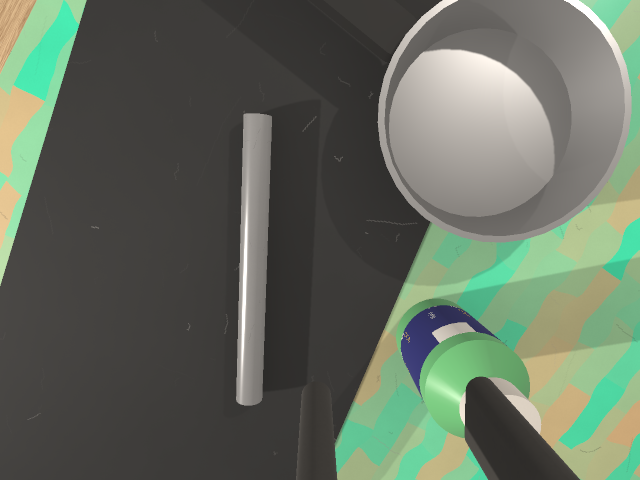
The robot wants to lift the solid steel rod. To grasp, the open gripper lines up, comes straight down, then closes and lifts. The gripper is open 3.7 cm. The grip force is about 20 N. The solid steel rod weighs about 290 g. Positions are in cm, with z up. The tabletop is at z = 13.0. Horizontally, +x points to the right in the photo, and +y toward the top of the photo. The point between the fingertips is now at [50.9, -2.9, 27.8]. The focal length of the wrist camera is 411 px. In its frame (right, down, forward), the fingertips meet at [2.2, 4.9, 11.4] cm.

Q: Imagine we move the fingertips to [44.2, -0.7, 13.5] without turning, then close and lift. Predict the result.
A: It's held firmly, and lifts cleanly.

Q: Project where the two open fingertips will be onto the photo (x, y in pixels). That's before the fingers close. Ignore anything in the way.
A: [213, 253] and [273, 252]

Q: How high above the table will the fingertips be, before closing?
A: 0.5 cm

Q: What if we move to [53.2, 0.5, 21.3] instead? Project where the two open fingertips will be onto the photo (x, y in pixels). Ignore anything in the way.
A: [378, 256] and [465, 254]

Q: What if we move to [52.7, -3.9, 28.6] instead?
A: [398, 469] and [538, 464]

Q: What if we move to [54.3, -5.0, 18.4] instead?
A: [388, 350] and [460, 348]

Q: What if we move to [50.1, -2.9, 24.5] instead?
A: [303, 364] and [406, 361]

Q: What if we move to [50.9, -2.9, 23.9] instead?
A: [327, 357] and [426, 354]

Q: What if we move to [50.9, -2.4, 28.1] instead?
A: [331, 405] and [469, 401]
